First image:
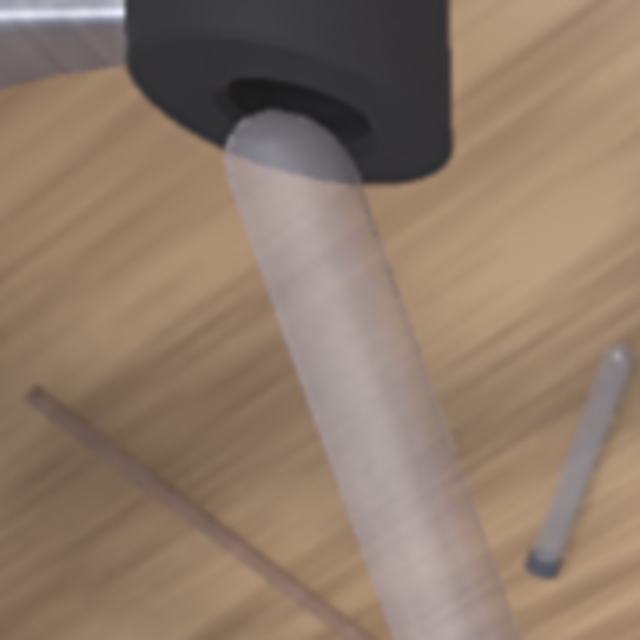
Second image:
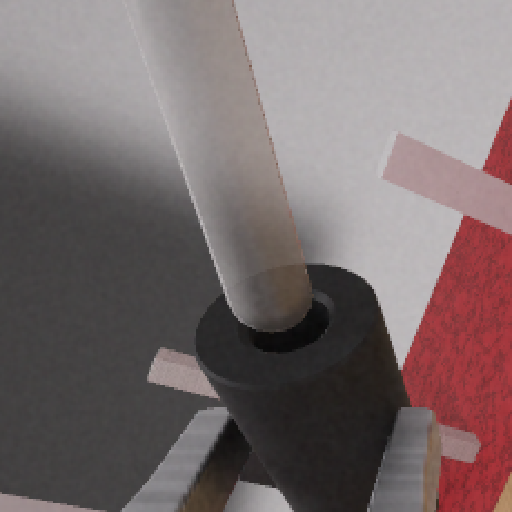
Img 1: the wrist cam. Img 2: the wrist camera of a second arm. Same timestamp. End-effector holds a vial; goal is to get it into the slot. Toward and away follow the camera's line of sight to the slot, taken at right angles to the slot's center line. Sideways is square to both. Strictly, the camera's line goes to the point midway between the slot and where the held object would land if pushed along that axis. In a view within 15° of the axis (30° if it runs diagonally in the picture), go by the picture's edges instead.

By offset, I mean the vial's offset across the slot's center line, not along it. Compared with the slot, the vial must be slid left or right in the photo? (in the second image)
Right
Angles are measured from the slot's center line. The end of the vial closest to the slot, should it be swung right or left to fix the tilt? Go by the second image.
It should be swung right.
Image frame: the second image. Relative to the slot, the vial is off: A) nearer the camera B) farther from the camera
A
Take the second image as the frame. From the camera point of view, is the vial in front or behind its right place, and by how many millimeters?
In front, 1 mm
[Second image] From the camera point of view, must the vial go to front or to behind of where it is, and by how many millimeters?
To behind, 1 mm
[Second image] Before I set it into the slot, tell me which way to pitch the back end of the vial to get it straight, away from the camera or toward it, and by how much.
Toward the camera by 16°
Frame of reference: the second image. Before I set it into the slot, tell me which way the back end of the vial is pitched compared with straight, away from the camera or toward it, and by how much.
Away from the camera by 16°
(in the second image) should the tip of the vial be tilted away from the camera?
yes
